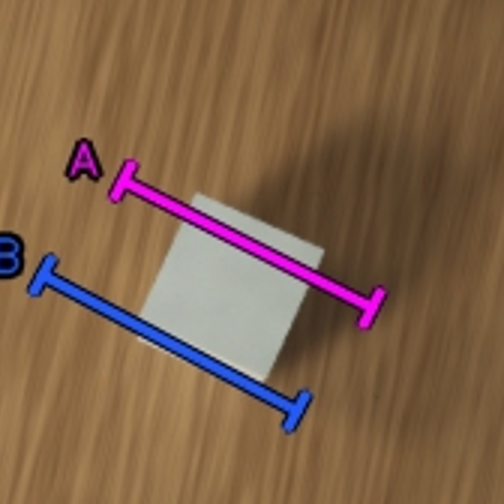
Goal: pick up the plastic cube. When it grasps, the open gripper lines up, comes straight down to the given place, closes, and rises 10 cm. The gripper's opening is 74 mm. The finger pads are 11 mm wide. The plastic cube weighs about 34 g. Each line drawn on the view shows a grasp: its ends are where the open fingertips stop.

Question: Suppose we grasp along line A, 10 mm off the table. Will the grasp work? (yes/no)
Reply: yes
